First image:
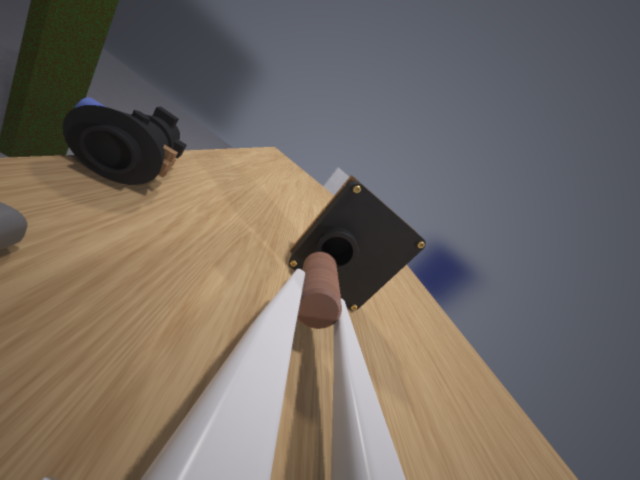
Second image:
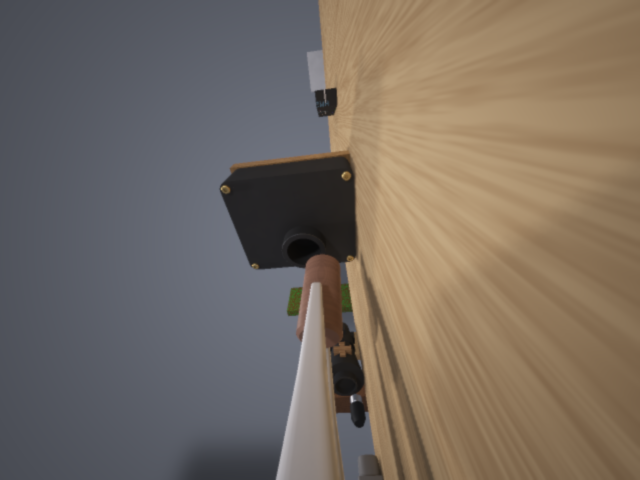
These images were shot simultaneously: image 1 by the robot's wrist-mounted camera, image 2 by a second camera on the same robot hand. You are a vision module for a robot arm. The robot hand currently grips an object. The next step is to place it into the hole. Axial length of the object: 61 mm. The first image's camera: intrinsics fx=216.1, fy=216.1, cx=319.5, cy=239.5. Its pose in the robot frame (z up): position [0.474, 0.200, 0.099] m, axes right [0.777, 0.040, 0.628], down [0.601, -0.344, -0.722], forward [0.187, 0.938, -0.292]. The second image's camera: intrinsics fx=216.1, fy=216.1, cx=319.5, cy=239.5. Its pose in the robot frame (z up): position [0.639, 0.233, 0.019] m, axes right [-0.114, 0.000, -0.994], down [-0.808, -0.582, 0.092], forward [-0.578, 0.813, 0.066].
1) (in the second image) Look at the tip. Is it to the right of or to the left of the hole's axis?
right
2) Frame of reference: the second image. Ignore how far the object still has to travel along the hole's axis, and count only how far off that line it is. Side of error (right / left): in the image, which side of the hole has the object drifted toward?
Right
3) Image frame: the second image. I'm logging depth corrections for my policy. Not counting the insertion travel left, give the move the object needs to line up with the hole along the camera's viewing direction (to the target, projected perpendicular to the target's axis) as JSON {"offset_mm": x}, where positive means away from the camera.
{"offset_mm": -3.6}
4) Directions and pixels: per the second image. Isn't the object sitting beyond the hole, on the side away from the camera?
Yes
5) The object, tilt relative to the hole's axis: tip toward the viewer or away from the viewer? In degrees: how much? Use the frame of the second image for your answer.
1 deg toward
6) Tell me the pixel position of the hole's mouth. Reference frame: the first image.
(336, 252)
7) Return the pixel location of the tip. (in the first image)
(319, 266)
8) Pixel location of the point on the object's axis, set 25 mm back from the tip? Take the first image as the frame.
(319, 280)
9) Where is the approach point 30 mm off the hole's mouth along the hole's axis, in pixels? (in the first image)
(338, 268)
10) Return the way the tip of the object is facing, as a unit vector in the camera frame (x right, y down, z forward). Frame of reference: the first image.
[0.02, -0.30, 0.95]
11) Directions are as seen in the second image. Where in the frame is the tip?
(323, 266)
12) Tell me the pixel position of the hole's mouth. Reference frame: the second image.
(304, 252)
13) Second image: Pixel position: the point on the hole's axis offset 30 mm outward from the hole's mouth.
(301, 278)
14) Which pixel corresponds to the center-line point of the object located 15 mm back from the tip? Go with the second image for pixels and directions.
(322, 279)
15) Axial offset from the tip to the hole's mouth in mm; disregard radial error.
12.3 mm
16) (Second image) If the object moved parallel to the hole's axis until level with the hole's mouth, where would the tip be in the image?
(322, 256)
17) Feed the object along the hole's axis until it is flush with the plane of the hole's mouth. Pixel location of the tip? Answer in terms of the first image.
(320, 260)
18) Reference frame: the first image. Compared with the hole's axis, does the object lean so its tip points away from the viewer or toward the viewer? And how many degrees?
3 deg away
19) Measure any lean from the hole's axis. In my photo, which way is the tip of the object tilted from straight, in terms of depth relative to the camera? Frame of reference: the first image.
Away from the camera
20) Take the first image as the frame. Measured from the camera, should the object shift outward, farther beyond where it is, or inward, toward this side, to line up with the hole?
Inward
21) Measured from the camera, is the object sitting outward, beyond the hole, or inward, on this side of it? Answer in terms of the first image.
Outward
